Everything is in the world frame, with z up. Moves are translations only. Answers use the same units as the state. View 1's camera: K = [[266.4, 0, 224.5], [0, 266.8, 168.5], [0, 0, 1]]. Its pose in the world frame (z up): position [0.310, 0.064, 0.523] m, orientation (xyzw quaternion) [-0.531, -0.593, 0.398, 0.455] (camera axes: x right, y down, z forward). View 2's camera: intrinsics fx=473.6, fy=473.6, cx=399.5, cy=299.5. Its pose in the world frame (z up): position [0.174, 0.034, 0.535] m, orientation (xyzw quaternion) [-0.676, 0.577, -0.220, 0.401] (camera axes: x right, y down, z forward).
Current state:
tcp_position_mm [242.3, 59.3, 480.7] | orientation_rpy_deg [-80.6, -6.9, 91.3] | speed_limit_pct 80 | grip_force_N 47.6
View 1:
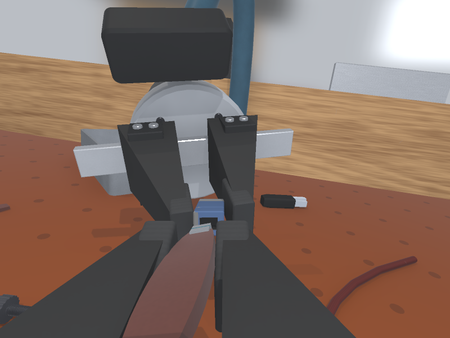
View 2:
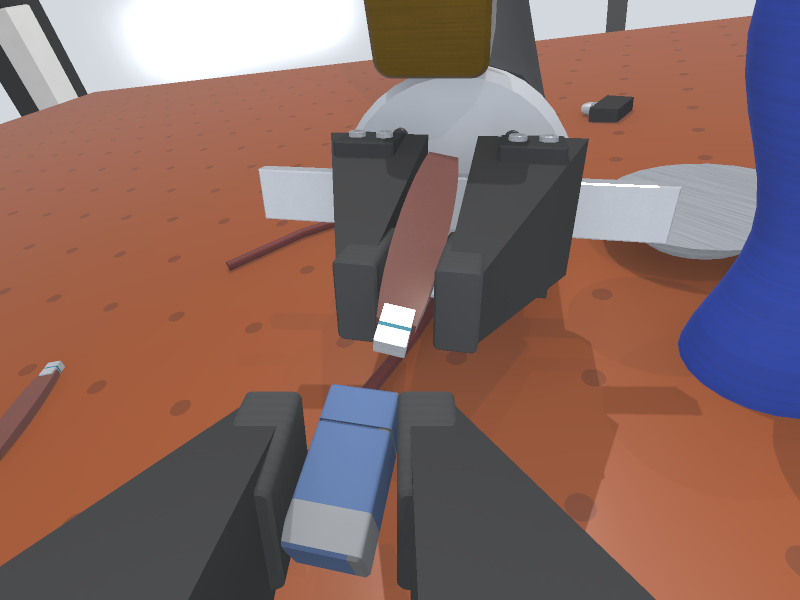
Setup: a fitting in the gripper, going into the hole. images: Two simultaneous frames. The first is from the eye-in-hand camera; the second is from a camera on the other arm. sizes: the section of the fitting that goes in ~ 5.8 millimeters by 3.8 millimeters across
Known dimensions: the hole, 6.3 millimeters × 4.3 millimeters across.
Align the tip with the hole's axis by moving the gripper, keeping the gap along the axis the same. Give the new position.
[242.4, 60.6, 479.9]
